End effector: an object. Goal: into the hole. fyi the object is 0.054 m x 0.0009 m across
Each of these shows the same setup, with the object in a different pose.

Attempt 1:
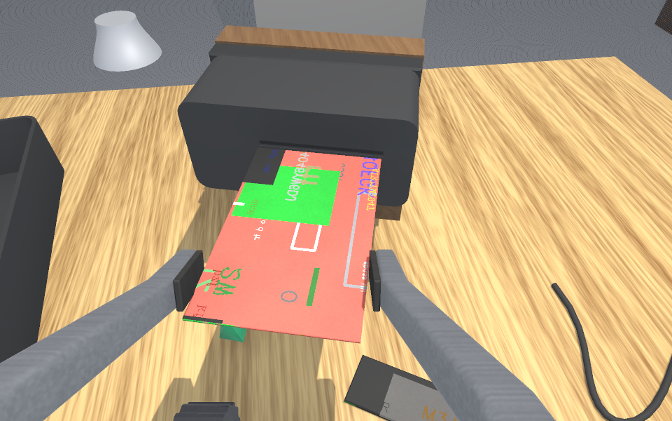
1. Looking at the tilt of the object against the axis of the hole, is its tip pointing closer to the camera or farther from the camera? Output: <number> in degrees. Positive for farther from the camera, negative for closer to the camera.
0
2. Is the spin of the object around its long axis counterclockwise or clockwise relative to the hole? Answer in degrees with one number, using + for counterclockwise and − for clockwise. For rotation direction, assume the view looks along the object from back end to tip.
0
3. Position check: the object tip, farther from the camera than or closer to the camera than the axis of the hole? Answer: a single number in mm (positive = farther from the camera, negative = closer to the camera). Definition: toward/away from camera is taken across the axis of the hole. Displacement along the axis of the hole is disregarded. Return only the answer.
-0.2
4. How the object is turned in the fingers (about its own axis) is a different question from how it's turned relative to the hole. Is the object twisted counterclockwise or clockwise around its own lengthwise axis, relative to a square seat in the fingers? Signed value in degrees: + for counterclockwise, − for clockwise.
-1
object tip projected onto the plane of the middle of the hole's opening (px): [320, 148]

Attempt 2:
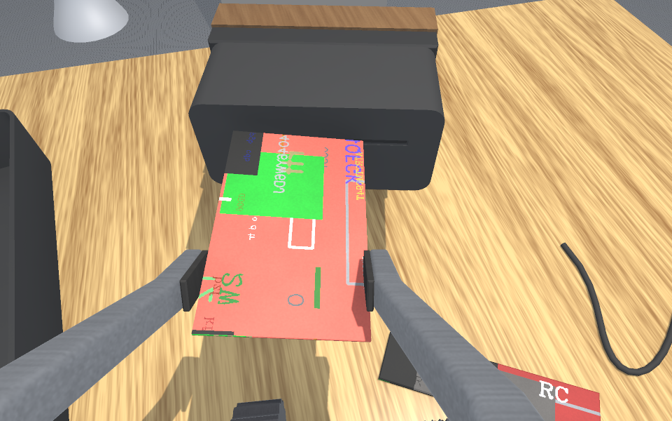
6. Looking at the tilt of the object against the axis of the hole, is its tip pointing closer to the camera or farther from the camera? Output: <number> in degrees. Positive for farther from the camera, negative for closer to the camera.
-1
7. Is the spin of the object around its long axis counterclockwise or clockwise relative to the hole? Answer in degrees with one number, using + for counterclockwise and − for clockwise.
-6
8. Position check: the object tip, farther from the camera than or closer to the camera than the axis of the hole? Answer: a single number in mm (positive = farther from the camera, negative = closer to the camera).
-1.6
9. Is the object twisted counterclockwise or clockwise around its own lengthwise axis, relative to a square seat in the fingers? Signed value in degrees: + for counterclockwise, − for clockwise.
-6
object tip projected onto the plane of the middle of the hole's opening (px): [299, 134]

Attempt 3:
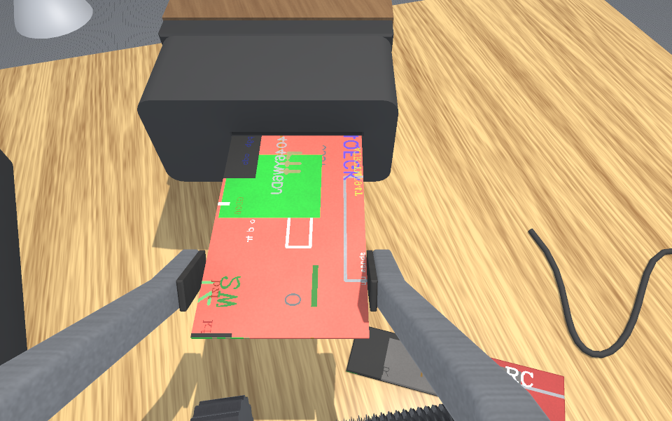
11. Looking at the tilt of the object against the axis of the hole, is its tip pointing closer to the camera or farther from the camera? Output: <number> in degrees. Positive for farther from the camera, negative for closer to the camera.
0
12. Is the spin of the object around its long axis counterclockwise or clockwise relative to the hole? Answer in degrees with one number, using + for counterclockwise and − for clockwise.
0
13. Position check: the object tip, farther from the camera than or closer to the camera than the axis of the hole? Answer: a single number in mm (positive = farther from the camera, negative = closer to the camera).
0.0
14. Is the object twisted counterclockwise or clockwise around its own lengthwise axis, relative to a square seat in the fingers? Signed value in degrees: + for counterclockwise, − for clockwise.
0
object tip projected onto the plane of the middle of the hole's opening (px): [297, 134]

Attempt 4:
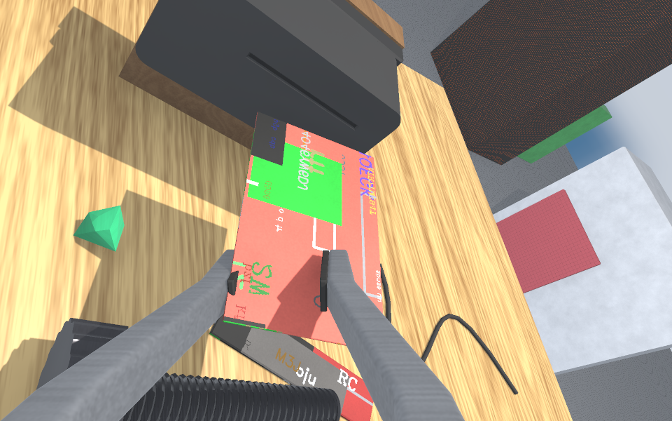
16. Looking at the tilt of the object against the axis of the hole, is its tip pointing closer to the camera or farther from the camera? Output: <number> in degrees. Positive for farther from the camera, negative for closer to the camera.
-1
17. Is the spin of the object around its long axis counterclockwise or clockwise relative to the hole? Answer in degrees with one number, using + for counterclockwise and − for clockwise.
11
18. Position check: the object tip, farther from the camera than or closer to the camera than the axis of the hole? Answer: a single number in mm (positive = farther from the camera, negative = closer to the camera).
10.8
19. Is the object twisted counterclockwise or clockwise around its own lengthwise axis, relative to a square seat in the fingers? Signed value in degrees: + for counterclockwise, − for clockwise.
-29
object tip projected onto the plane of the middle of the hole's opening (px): [320, 116]

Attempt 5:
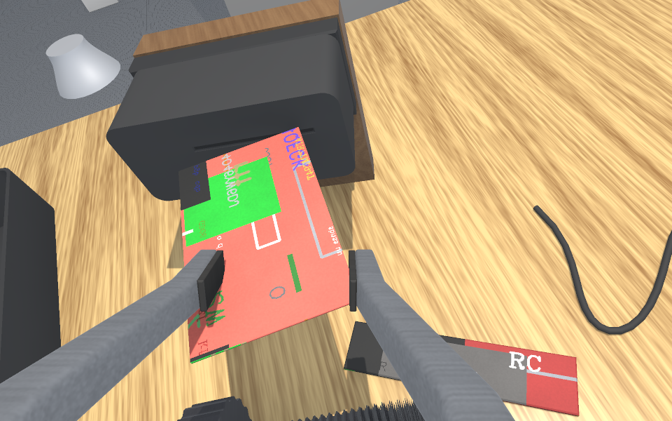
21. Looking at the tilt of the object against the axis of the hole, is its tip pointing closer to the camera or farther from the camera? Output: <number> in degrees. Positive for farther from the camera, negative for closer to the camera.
8
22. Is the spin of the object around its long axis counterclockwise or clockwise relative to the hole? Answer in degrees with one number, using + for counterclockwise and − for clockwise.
1
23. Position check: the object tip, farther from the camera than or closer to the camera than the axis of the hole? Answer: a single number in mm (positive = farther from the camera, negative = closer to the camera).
-0.3
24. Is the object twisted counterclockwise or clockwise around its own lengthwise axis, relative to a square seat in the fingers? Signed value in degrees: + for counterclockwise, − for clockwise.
13
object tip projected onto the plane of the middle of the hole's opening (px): [241, 137]

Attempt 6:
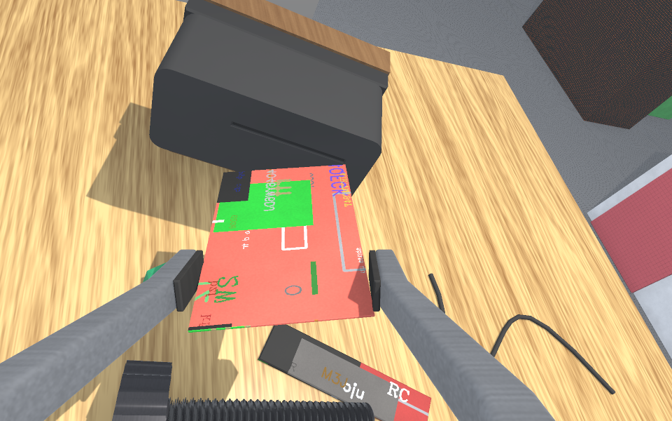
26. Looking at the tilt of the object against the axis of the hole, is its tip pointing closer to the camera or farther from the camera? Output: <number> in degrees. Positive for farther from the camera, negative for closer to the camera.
17
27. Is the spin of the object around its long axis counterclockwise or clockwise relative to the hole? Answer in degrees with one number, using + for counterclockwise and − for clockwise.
23
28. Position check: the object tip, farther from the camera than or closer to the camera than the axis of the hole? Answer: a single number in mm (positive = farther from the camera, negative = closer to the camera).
0.0
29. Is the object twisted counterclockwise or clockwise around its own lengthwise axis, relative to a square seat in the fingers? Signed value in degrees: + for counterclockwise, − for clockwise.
1
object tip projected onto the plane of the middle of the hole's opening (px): [290, 143]

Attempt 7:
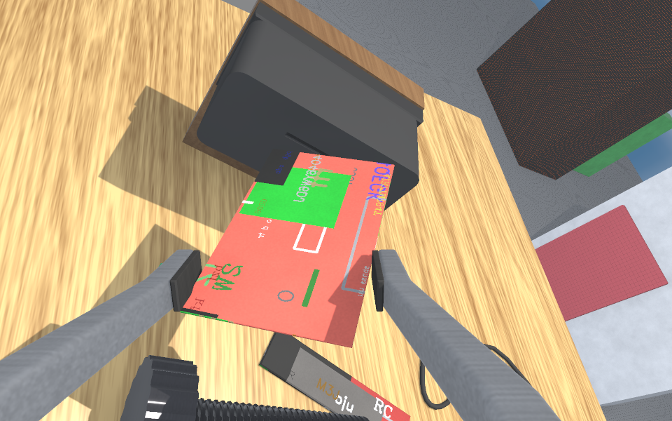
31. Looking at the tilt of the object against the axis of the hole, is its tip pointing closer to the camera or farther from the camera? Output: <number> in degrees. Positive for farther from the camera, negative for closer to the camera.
5
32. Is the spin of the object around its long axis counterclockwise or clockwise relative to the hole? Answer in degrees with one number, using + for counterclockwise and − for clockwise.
36
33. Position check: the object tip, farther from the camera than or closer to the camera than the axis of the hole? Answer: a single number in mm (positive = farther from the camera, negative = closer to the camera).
-18.0
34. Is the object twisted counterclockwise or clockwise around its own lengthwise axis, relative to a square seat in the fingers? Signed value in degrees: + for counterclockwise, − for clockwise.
1
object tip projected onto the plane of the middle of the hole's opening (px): [335, 132]

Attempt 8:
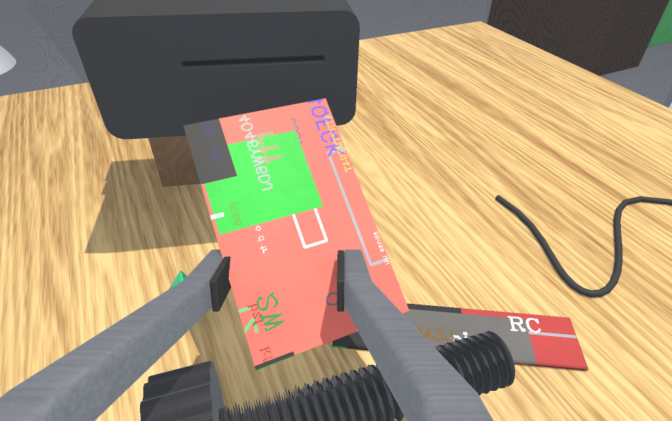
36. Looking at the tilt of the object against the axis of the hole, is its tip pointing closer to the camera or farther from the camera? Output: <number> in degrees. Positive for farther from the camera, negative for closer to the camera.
-32
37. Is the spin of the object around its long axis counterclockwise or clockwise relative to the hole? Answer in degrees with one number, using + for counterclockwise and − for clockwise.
-4
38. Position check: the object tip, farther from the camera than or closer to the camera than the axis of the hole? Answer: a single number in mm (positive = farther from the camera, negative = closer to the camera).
10.4
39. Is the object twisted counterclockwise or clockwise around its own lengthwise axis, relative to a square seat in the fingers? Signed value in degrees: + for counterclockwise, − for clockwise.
-14
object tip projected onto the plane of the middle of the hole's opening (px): [256, 86]
